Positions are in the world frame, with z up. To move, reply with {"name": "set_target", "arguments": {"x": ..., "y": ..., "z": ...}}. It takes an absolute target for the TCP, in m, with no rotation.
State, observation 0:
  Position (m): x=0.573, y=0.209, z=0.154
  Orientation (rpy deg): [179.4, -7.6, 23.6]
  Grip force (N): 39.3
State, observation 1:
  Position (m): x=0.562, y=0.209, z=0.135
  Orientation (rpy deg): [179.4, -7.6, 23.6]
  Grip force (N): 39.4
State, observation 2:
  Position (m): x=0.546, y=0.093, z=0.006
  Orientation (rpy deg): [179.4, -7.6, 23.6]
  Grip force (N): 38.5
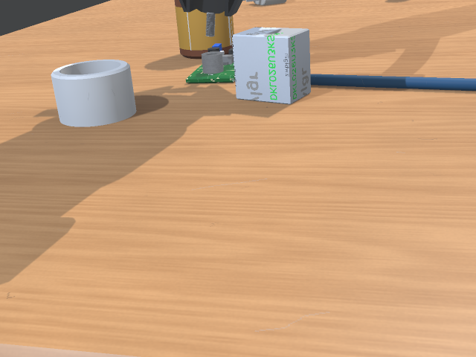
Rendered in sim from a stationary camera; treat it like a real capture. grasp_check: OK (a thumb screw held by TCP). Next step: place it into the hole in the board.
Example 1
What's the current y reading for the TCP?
0.093
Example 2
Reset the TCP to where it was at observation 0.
{"name": "set_target", "arguments": {"x": 0.573, "y": 0.209, "z": 0.154}}
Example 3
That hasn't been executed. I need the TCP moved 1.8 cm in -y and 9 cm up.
{"name": "set_target", "arguments": {"x": 0.546, "y": 0.075, "z": 0.096}}
